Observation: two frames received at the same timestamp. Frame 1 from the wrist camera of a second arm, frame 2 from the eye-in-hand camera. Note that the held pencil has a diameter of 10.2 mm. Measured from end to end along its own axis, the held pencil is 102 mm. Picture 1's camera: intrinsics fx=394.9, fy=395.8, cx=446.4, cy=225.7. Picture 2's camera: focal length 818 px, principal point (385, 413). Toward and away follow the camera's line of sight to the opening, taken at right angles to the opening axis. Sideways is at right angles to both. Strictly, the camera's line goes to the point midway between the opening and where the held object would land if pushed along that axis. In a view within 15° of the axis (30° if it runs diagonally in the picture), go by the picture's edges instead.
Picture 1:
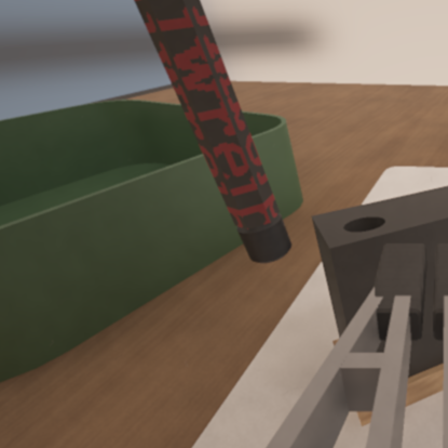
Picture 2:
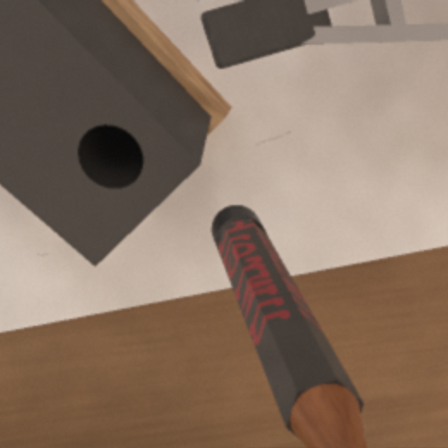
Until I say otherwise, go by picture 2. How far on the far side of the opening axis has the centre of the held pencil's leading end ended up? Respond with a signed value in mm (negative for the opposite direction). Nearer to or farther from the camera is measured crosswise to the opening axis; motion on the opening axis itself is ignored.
4.7

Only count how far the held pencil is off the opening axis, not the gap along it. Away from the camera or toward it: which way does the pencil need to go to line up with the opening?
toward

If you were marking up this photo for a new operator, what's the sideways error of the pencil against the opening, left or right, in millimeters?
Right, 26.6 mm

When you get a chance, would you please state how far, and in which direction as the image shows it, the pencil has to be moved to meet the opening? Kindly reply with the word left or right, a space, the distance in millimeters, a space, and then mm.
left 26.6 mm

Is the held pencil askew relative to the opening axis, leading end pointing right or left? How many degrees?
8° left

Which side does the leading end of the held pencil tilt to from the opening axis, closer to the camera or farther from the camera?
farther
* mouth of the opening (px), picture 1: (364, 224)
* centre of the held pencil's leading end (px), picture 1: (272, 253)
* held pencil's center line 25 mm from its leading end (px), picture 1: (233, 160)
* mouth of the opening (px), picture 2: (110, 157)
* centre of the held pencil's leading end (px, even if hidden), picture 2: (235, 228)
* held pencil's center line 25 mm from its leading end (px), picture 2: (255, 268)
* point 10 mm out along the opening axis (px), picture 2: (102, 170)
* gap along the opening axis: 0.9 mm
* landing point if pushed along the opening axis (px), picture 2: (236, 226)
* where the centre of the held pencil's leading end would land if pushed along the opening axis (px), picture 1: (273, 257)

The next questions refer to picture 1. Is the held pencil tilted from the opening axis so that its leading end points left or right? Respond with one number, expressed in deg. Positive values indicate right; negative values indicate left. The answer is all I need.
5

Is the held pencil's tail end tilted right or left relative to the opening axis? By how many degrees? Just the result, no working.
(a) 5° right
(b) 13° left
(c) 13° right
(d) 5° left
d
